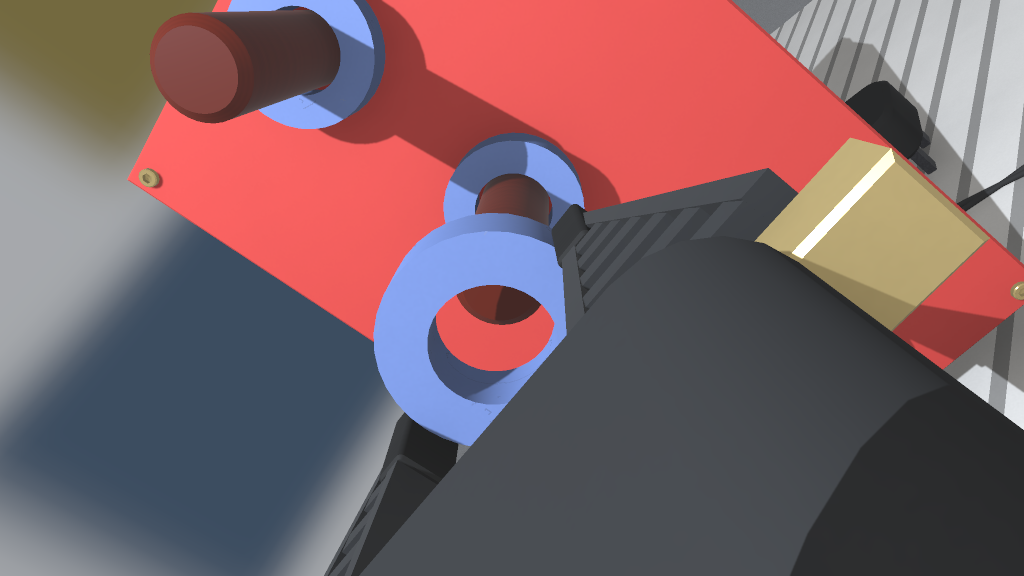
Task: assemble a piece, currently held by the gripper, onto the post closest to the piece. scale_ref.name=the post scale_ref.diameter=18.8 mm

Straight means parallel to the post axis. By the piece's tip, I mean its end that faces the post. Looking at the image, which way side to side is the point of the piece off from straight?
Left
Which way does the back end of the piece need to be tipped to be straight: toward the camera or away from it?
The back end needs to be tipped away from the camera.
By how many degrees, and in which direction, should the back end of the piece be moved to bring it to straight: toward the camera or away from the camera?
4°, away from the camera
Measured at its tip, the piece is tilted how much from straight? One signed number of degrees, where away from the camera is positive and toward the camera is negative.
+4°
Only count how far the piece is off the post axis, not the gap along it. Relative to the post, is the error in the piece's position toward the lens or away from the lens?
Toward the lens
